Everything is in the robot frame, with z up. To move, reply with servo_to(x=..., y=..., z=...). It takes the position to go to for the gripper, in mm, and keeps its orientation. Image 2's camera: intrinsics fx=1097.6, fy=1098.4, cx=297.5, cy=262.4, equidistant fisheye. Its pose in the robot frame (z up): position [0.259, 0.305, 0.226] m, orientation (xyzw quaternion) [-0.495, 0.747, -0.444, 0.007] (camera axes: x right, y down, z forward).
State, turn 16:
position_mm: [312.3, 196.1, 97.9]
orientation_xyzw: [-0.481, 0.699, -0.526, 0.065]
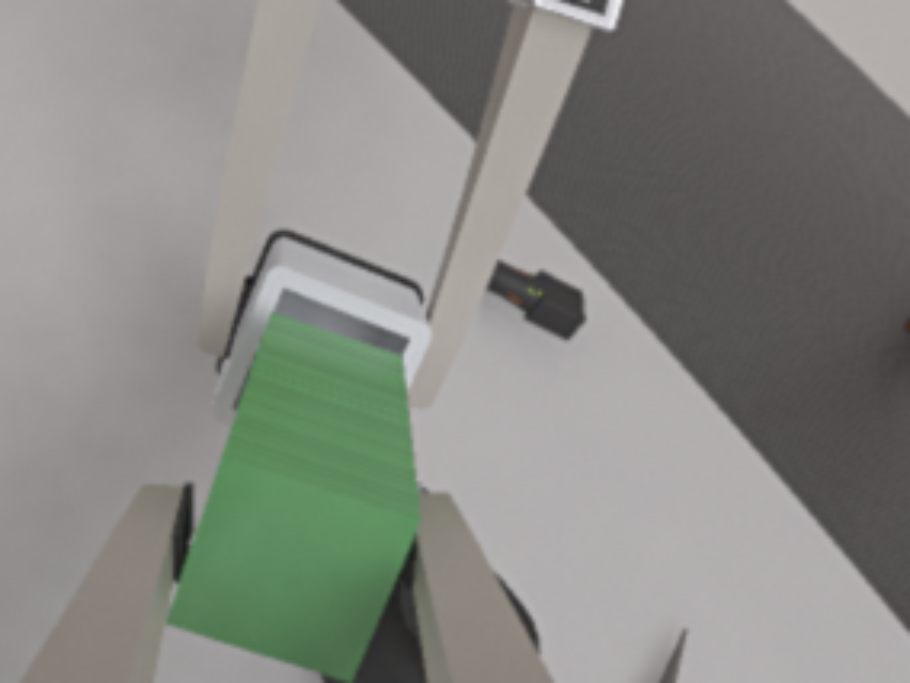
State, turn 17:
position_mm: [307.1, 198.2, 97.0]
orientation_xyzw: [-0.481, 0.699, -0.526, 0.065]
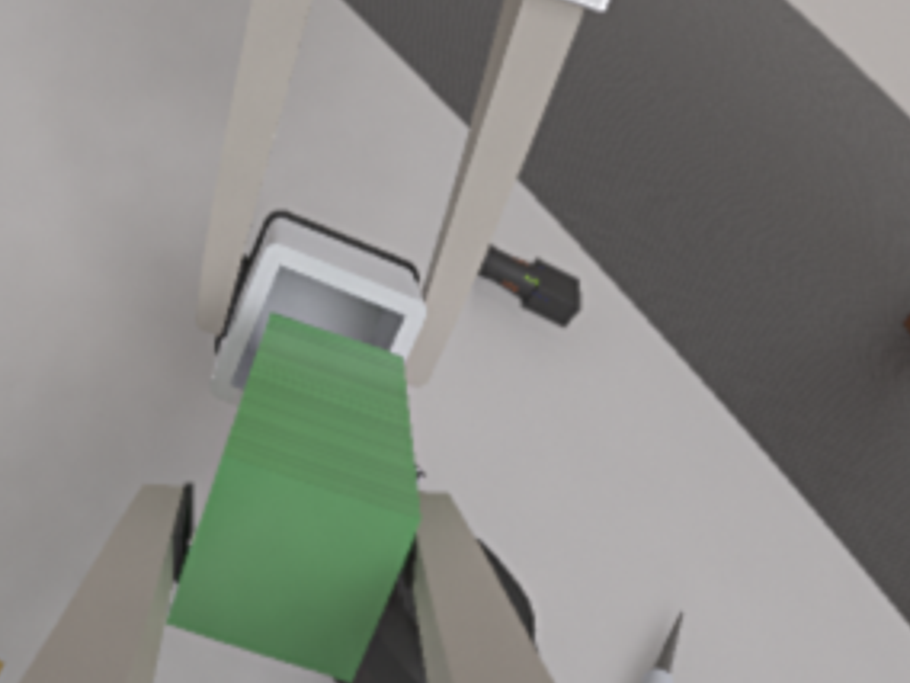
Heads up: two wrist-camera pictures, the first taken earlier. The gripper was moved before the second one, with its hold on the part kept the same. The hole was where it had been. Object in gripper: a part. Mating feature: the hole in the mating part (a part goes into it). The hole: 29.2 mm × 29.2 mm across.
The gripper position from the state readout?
[307.1, 198.2, 97.0]
